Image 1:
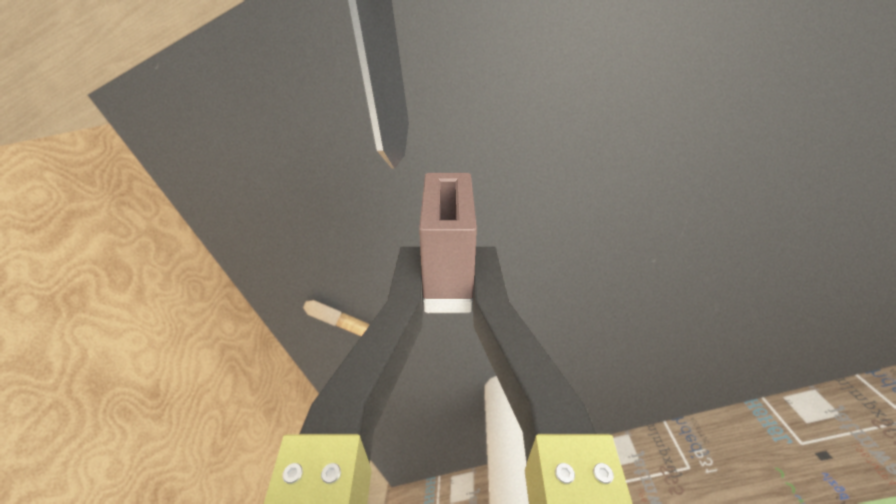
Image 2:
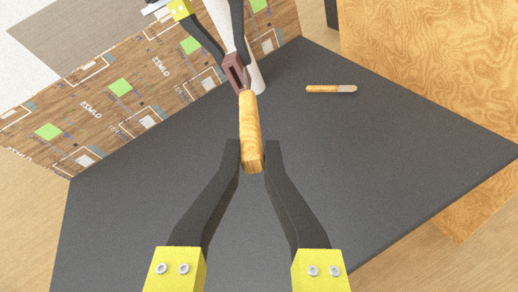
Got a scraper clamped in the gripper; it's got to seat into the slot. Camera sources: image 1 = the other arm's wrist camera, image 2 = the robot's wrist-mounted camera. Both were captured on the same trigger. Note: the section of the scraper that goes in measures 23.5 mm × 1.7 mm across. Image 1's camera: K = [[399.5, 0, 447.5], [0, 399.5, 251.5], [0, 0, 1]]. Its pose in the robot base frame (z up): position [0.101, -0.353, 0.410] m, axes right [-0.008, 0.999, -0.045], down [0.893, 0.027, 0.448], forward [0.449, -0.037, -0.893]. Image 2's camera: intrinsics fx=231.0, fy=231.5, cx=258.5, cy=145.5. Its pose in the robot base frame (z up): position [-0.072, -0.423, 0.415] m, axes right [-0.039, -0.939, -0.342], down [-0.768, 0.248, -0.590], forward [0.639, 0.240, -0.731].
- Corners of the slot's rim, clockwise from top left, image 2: x=228, y=68, x=233, y=66, x=244, y=88, x=239, y=90

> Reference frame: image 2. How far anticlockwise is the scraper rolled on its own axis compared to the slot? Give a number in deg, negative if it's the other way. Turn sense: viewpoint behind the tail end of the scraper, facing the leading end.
-12

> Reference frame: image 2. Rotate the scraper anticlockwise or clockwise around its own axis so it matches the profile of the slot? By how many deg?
Anticlockwise, 12°
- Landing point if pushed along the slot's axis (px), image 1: x=401, y=205
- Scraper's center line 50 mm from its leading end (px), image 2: x=248, y=100
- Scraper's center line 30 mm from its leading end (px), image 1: x=380, y=51
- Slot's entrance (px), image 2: x=236, y=78
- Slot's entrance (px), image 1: x=447, y=197
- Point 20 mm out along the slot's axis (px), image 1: x=447, y=139

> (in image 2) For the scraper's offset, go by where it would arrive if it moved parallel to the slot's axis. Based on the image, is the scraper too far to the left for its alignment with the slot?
No
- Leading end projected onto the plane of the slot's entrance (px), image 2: x=246, y=69
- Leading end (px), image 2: x=246, y=75

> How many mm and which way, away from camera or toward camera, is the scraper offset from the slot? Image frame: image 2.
12.7 mm toward the camera.

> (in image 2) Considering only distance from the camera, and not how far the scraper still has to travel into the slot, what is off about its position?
It is too close to the camera
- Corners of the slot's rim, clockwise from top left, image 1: x=440, y=179, x=455, y=179, x=456, y=219, x=439, y=219

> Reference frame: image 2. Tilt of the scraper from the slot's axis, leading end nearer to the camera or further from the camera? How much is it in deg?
Further, 1°

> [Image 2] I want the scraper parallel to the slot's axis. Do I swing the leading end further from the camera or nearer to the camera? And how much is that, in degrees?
Nearer, 1°
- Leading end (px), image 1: x=398, y=162
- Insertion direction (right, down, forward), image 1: [0.00, 0.81, 0.59]

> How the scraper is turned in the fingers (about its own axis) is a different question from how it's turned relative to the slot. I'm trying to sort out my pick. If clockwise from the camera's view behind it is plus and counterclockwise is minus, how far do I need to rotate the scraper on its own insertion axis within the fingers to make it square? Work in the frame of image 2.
13°

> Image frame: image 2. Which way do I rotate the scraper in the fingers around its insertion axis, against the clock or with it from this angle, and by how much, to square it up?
With the clock, 13°

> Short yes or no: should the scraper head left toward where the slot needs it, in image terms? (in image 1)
No
